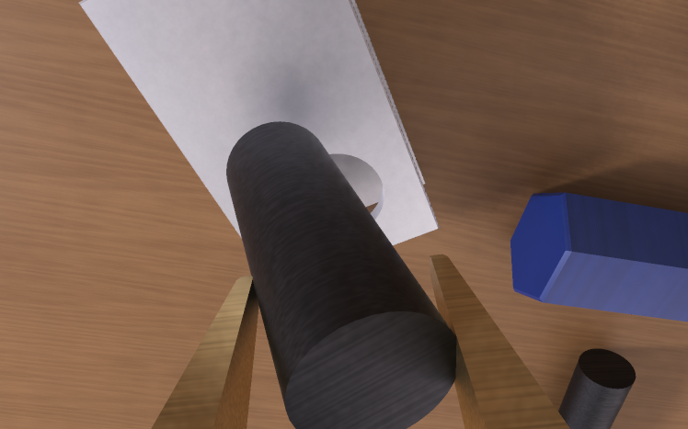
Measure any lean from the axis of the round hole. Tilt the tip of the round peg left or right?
Right
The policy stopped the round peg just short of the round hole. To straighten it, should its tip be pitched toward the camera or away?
Its tip should be pitched toward the camera.
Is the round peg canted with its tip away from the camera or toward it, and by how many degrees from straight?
Tip away from the camera, 4°
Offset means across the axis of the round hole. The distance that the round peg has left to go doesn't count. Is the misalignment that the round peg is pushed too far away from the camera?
No
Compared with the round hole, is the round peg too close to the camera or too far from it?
Too close
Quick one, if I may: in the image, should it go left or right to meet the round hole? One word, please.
right
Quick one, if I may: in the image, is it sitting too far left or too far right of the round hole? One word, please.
left
